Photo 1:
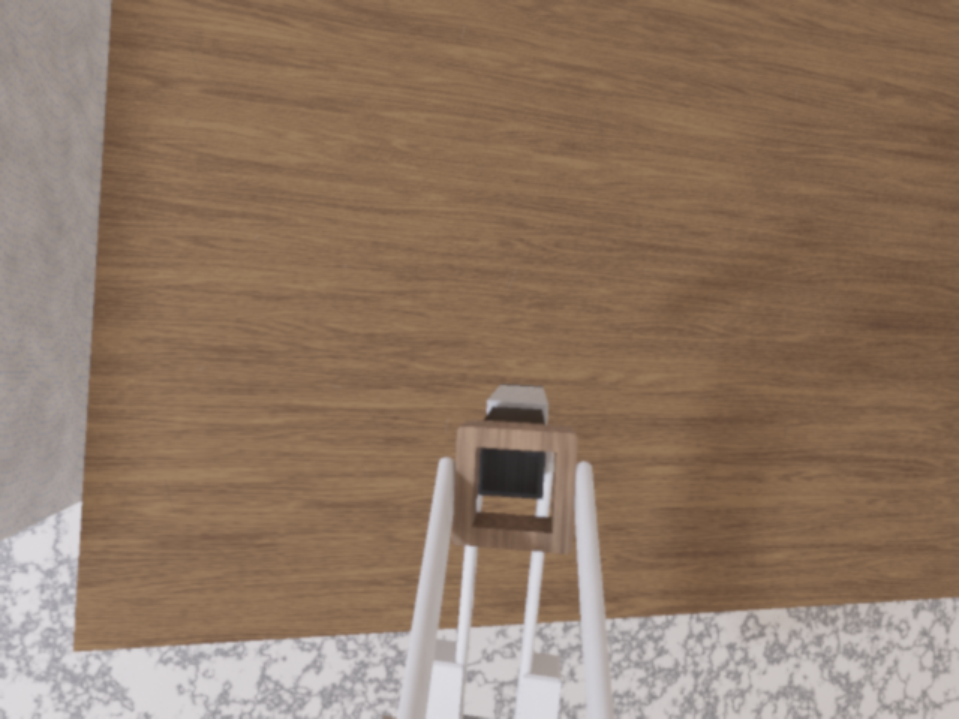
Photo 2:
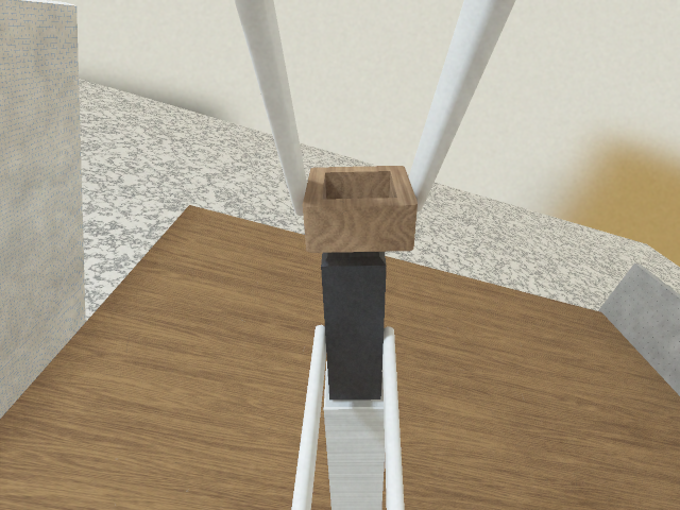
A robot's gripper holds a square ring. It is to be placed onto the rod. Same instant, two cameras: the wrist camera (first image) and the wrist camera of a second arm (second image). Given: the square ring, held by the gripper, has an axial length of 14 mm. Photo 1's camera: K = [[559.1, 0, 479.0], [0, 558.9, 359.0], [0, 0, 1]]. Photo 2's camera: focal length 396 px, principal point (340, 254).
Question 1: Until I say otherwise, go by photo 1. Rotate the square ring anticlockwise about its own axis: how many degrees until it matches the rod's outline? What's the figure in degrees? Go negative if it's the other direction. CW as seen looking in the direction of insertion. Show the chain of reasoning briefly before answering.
Across its leading end, its midline runs from (461, 473) to (570, 481)
Matched to the rod, that would run from (461, 473) to (570, 481)
So it's rolled about 0°
Answer: 0
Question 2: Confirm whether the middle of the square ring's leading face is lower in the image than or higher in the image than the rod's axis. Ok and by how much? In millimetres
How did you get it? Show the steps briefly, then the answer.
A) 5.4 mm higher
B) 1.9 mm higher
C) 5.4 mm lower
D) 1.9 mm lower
Leading end at (515, 477), rod at (510, 464)
Gap along the axis ≈ 7.1 mm
Pushed straight on, it lands at (516, 471)
Its miss has a component of 6.7 px toward the bottom of the picture
Scale that way ≈ 3.47 px/mm
Offset = 6.7 / 3.47 = 1.9 mm
Answer: D
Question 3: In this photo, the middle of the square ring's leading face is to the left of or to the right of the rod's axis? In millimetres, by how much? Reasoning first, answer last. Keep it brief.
Leading end at (515, 477), rod at (510, 464)
Gap along the axis ≈ 7.1 mm
Pushed straight on, it lands at (516, 471)
Its miss has a component of 5.8 px to the right
Scale that way ≈ 3.49 px/mm
Offset = 5.8 / 3.49 = 1.7 mm
Answer: 1.7 mm right
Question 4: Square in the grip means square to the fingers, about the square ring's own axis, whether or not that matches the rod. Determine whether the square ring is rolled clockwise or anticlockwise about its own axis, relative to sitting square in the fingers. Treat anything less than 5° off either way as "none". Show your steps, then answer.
Across its leading end, its midline runs from (461, 473) to (570, 481)
Square in the fingers, that would run from (461, 475) to (571, 479)
So it's rolled about 2° clockwise
Answer: none
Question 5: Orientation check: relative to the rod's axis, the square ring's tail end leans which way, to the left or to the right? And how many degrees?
0°
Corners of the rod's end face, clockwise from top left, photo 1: (484, 435), (539, 439), (536, 494), (481, 490)
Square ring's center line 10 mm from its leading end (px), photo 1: (514, 486)
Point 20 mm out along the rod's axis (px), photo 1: (507, 481)
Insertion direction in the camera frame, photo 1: [0.09, -0.02, 1.00]
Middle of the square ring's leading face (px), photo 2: (358, 226)
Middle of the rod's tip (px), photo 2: (353, 243)
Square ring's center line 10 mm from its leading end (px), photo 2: (358, 196)
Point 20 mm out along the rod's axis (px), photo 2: (352, 185)
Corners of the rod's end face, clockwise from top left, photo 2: (329, 232), (376, 231), (379, 256), (327, 257)
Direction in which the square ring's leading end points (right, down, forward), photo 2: [0.03, 0.85, 0.53]
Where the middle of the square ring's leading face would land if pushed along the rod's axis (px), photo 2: (358, 246)
